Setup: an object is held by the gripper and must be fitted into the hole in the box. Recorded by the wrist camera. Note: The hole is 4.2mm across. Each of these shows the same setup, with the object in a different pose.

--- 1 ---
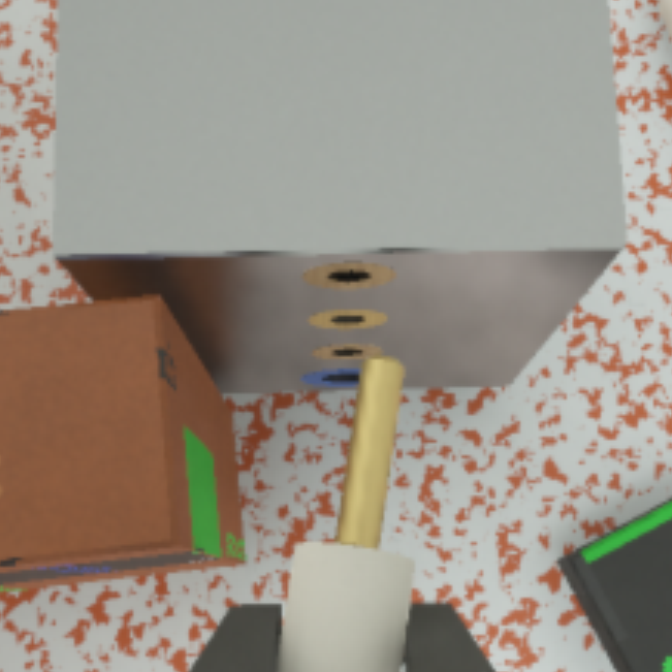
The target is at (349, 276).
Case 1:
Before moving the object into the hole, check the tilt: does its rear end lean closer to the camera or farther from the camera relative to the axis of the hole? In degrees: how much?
6° closer
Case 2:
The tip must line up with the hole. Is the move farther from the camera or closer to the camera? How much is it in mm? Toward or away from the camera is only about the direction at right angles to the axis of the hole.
3 mm farther
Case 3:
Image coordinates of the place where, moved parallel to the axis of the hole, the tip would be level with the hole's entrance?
(380, 266)

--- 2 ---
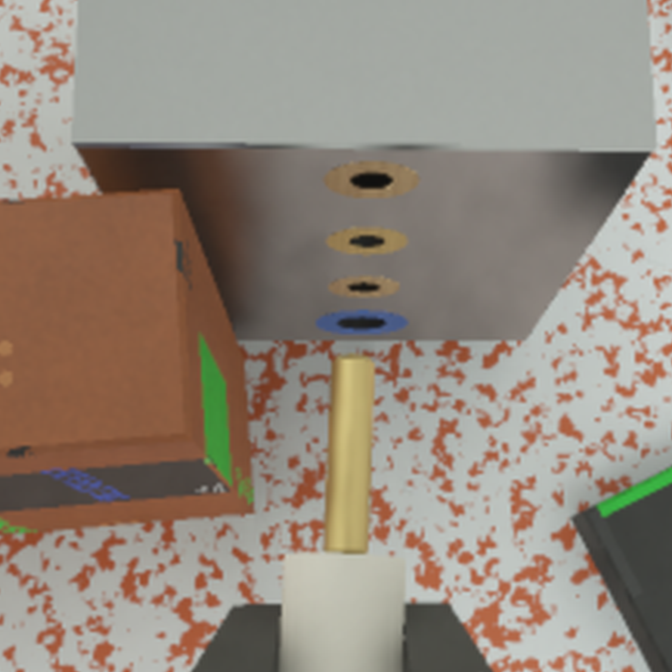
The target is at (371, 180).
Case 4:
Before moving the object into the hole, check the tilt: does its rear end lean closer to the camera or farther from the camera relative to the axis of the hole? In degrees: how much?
1° closer
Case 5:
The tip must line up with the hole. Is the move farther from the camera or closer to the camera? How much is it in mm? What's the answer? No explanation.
0 mm
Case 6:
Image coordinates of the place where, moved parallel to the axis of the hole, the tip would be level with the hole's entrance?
(352, 179)

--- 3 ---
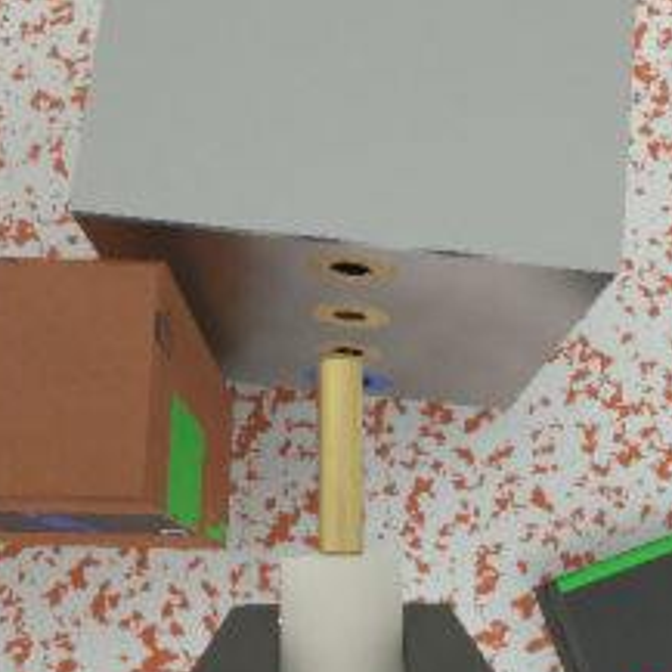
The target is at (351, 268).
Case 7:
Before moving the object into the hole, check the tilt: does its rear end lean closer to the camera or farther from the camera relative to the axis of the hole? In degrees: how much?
0°
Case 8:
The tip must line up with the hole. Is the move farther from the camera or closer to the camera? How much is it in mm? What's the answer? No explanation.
7 mm farther
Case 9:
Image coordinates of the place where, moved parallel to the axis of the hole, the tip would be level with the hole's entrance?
(352, 244)

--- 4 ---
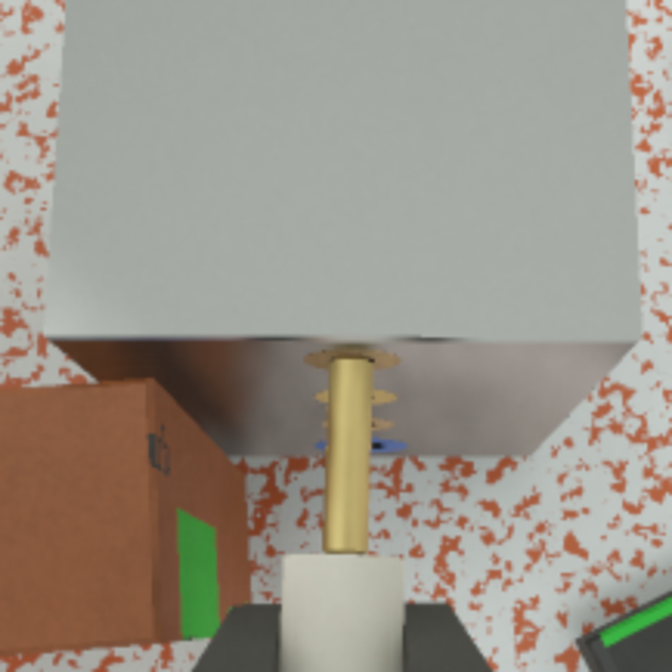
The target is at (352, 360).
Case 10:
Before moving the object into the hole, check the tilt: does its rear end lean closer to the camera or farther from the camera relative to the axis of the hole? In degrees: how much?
0°
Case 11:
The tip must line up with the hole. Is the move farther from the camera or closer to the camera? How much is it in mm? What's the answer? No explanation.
2 mm farther
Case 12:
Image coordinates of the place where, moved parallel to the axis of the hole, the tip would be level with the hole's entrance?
(351, 355)
